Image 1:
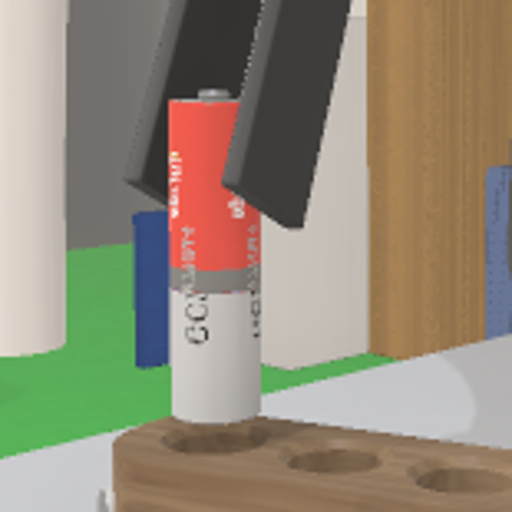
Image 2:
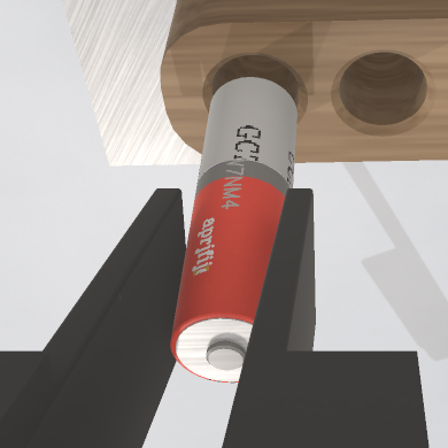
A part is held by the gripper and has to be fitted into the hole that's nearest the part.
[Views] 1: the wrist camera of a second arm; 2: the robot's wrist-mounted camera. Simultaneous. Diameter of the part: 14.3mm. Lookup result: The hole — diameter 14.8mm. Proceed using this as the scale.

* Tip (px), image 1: (216, 413)
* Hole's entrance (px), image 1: (216, 438)
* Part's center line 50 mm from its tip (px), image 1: (214, 99)
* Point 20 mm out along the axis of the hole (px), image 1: (214, 315)
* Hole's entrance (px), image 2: (255, 97)
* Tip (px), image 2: (253, 112)
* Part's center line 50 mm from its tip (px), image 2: (226, 351)
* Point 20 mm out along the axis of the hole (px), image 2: (245, 176)
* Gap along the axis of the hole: 4.1 mm
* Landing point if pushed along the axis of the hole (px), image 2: (255, 97)
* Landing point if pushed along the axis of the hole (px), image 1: (217, 438)
